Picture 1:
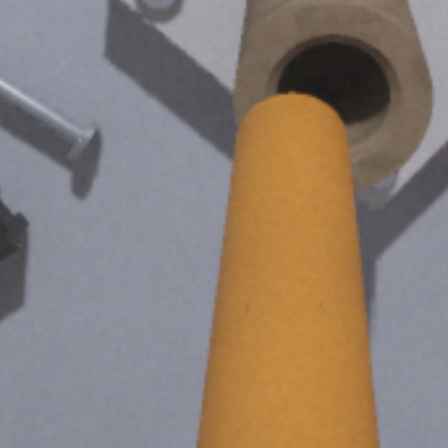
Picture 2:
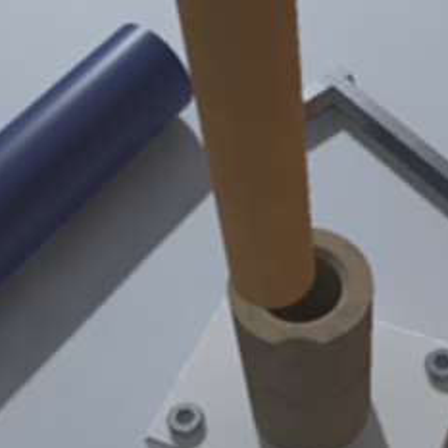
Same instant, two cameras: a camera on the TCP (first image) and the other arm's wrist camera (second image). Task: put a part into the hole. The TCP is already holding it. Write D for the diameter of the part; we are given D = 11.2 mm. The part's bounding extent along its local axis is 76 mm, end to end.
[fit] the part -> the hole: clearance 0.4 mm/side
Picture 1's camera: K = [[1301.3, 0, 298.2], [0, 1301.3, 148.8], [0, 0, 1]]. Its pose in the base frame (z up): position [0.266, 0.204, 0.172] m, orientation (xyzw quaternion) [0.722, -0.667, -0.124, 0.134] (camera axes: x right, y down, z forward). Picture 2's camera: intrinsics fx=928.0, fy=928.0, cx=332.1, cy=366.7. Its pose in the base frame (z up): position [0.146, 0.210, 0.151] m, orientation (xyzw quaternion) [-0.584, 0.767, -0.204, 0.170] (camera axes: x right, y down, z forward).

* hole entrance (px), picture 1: [333, 101]
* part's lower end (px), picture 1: [292, 147]
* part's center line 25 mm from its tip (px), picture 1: [290, 258]
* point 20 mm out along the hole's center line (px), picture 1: [338, 174]
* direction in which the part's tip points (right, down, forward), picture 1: [0.00, -0.36, 0.93]
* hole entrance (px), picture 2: [300, 283]
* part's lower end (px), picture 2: [272, 273]
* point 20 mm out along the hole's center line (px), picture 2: [291, 187]
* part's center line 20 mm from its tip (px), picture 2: [258, 167]
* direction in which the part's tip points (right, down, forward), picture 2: [0.02, 0.51, 0.86]
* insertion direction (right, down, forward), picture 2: [0.02, 0.51, 0.86]
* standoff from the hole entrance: 7.4 mm
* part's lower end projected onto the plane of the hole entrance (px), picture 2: [276, 305]
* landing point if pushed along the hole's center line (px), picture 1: [292, 121]

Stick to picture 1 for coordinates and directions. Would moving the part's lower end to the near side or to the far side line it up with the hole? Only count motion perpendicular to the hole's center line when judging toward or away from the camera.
near side

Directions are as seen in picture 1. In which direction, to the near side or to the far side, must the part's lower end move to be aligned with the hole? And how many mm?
2.1 mm to the near side

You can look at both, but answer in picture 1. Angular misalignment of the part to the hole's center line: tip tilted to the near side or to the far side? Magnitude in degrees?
0°

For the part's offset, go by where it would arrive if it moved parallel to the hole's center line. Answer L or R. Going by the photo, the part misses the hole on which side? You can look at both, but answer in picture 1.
L

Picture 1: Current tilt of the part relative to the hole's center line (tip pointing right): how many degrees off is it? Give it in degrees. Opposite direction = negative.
0
